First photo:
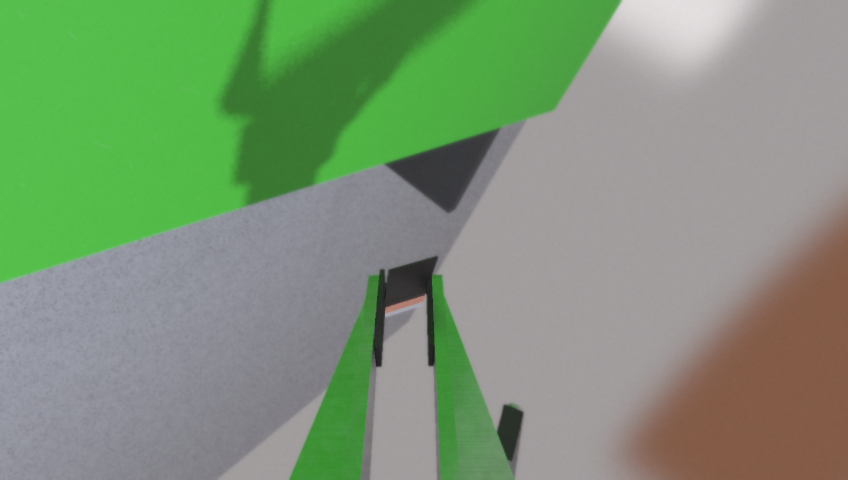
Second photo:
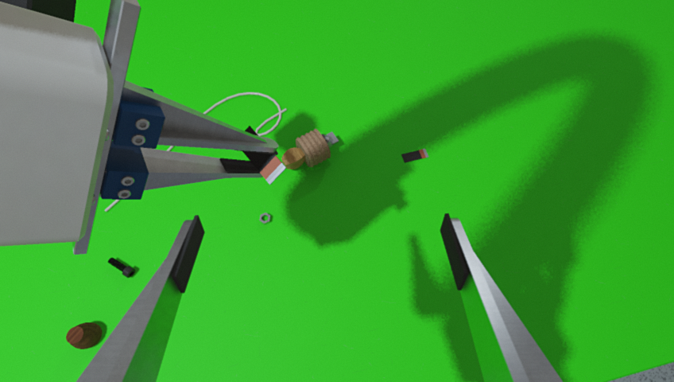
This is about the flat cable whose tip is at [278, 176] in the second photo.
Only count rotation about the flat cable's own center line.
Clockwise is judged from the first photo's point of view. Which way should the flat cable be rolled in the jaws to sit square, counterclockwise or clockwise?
clockwise
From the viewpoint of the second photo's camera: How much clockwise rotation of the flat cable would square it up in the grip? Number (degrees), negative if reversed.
-20
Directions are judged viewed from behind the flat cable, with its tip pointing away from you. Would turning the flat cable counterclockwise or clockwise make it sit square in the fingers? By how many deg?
clockwise, 20°
